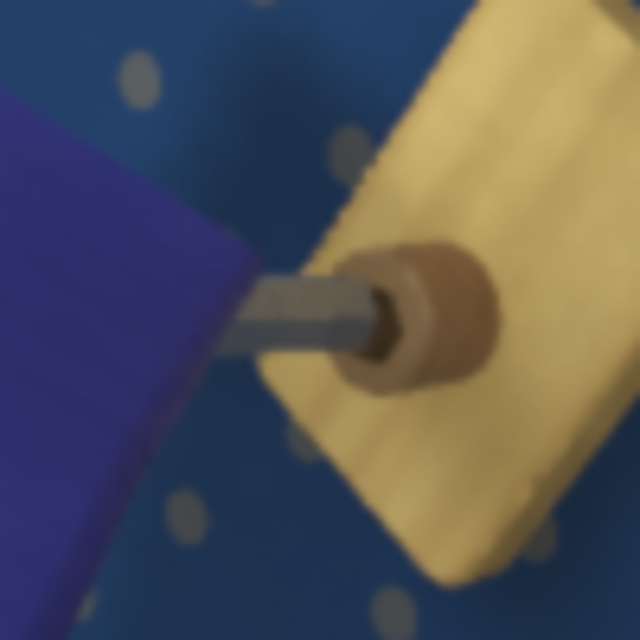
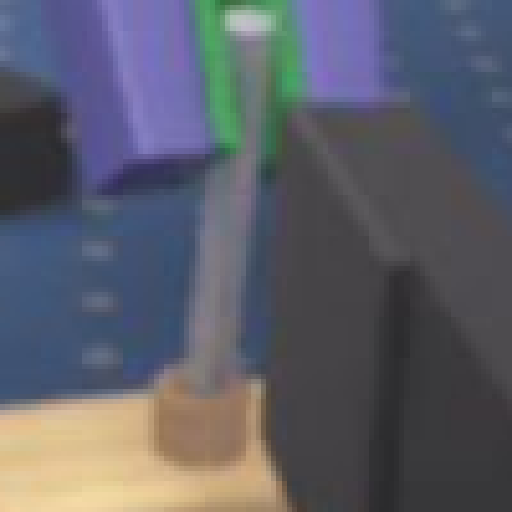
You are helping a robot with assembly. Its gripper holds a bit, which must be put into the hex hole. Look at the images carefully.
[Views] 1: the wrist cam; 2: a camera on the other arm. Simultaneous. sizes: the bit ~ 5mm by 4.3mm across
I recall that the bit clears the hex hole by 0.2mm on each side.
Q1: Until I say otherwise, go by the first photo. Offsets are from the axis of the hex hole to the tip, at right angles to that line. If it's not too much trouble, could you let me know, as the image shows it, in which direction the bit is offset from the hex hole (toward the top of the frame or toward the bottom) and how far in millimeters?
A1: Toward the top of the frame, 0.8 mm

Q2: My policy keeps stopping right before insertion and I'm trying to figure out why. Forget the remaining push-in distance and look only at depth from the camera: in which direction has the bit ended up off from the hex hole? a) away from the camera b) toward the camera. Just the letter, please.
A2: a

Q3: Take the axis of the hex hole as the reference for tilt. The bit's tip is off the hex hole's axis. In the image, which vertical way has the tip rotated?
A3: Down
